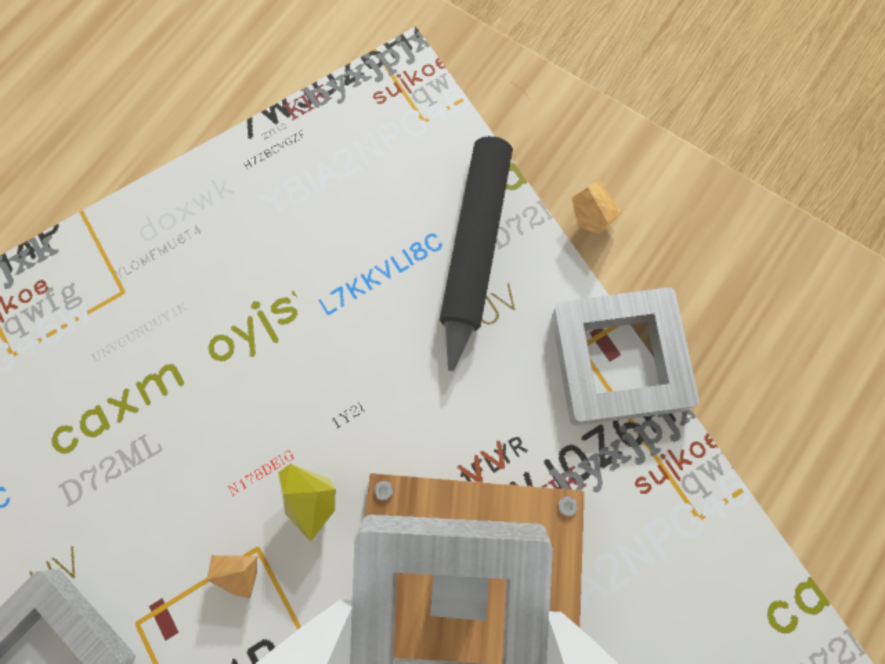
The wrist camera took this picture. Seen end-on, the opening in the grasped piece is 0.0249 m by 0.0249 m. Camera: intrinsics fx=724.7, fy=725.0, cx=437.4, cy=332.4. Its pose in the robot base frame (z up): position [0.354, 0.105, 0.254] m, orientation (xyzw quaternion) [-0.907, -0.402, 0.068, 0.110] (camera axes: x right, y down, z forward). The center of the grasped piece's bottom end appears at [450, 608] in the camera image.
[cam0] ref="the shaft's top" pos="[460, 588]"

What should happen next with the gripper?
Tilt the grasped piece's tail end 18° toward the top of the picture, pivoting on its leading end. Then slide it straight on.
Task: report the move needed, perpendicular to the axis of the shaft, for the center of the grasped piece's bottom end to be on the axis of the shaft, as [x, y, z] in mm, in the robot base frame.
[-1.0, 4.0, 0.0]
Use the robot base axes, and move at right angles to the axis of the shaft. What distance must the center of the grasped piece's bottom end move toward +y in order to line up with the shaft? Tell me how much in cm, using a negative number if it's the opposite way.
0.40
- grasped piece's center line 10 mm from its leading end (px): [449, 629]
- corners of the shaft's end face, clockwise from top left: [434, 557], [489, 562], [486, 621], [430, 615]
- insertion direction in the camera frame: [0.04, 0.25, 0.97]
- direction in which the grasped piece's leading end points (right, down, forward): [0.04, -0.06, 1.00]
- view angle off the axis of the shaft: 5°
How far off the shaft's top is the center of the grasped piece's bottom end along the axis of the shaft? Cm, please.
Can't tell exactly from nearly end-on: about 0.50 to 2.50 cm. A look from the side would settle it.
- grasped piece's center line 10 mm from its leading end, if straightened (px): [449, 613]
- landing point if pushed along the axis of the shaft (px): [450, 603]
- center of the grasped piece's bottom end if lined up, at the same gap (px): [460, 592]
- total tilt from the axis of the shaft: 18°
